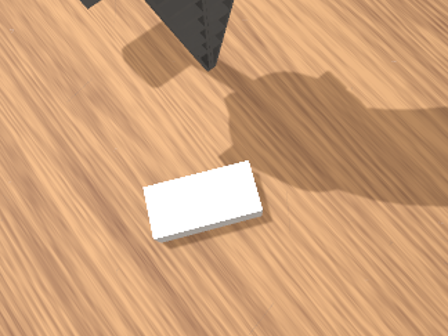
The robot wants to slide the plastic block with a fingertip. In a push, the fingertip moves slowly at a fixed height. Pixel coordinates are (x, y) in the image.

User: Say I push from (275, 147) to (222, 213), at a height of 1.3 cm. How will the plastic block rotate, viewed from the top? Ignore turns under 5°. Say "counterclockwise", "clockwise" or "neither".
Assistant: clockwise
